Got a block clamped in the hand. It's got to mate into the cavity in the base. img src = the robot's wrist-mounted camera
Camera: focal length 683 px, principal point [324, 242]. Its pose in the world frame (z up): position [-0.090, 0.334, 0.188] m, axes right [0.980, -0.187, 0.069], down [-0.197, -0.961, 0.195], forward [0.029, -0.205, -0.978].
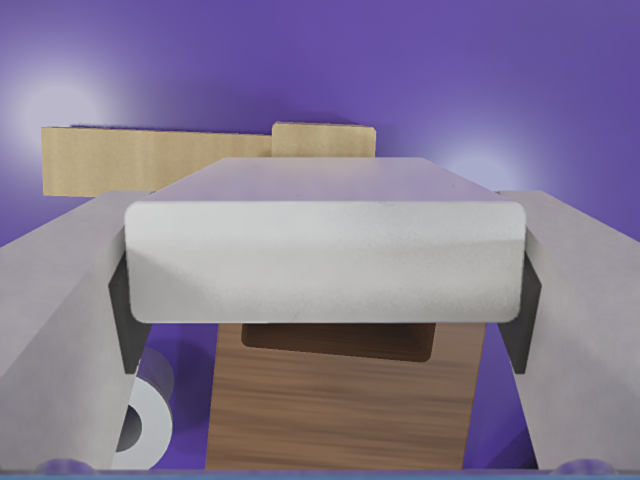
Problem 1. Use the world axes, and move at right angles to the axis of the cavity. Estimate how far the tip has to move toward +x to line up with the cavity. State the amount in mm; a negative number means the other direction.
-1.9

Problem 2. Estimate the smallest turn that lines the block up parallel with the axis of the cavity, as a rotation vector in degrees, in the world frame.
[1, 4, 0]

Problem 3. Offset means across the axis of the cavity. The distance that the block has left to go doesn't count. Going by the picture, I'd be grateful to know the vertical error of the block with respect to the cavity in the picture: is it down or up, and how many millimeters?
Up, 33.6 mm

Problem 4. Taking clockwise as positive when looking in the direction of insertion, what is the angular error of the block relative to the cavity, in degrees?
-7°

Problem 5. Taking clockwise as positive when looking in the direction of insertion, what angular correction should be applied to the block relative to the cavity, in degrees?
7°

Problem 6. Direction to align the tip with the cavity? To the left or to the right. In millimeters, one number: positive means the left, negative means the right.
-4.5

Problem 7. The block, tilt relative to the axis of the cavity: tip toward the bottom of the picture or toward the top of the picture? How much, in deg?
0°

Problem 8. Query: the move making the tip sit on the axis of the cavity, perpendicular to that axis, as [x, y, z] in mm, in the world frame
[-1.9, -33.9, 0.0]

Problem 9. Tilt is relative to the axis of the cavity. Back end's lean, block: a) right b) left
b

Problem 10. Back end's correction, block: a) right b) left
a

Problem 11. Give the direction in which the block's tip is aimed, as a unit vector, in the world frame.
[0.06, -0.02, -1.00]
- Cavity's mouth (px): [339, 325]
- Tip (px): [323, 190]
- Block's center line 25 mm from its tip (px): [323, 206]
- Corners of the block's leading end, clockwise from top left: [217, 157], [429, 157], [427, 222], [219, 222]
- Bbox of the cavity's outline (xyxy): [240, 286, 439, 363]
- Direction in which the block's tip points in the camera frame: [-0.01, -0.19, 0.98]
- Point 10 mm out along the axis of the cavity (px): [343, 339]
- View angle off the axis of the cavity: 19°
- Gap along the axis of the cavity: 7.7 mm
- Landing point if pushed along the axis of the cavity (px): [321, 186]
